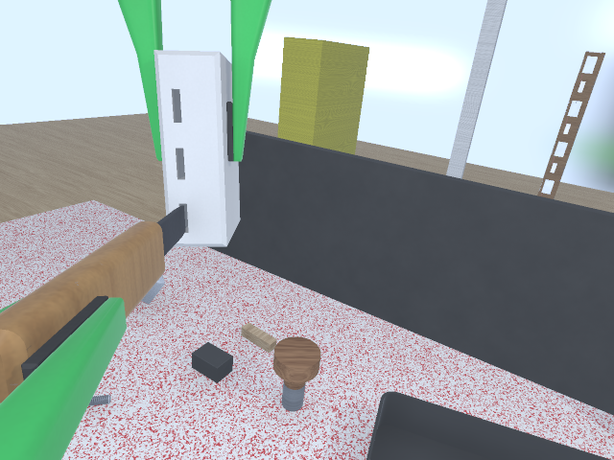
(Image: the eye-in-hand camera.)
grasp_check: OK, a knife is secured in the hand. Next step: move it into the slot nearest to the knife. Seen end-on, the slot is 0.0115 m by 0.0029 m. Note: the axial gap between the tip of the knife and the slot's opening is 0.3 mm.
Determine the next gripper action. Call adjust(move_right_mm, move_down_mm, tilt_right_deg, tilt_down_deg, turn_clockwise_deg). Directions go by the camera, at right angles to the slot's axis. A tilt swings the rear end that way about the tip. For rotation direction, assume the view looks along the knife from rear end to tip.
adjust(0.0, 0.0, 0, 0, 0)

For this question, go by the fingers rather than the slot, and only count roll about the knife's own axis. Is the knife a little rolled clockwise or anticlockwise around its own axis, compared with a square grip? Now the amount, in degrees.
0°
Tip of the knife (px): [183, 218]
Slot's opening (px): [183, 218]
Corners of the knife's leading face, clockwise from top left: [181, 205], [184, 205], [185, 231], [183, 231]
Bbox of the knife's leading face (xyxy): [181, 205, 185, 231]
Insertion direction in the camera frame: [-0.05, -0.25, 0.97]
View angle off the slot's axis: 19°
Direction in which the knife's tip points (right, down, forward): [-0.05, -0.25, 0.97]
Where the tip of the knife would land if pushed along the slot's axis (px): [183, 218]
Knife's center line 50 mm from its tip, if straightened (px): [136, 261]
